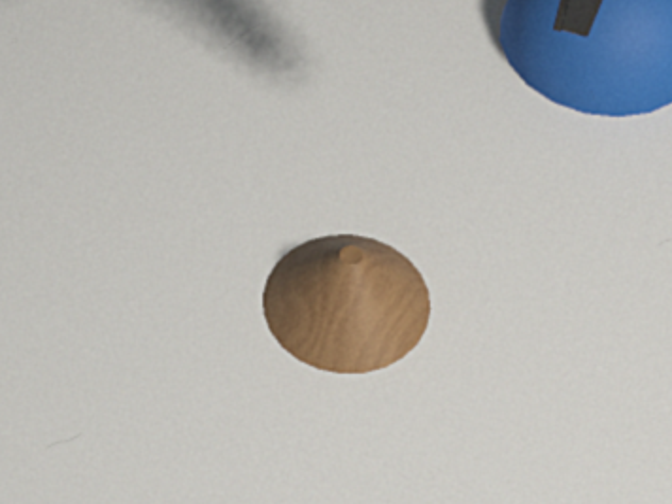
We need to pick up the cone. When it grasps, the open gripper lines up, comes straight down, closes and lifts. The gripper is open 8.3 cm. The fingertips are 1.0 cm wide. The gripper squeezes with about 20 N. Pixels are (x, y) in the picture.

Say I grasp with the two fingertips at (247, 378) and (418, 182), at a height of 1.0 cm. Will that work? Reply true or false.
false
